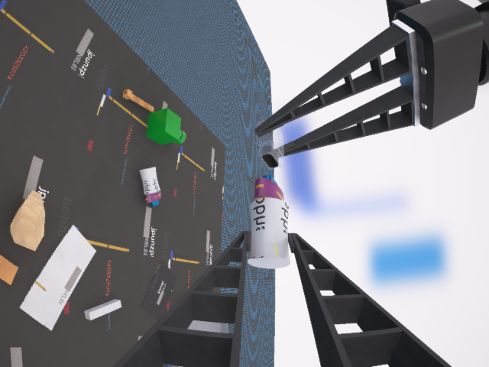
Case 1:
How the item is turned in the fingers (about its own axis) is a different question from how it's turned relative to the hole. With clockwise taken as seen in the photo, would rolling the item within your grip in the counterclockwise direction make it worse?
Yes
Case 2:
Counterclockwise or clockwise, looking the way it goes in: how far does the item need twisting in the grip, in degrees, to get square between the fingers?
clockwise, 28 degrees
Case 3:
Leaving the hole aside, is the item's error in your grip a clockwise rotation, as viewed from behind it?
No
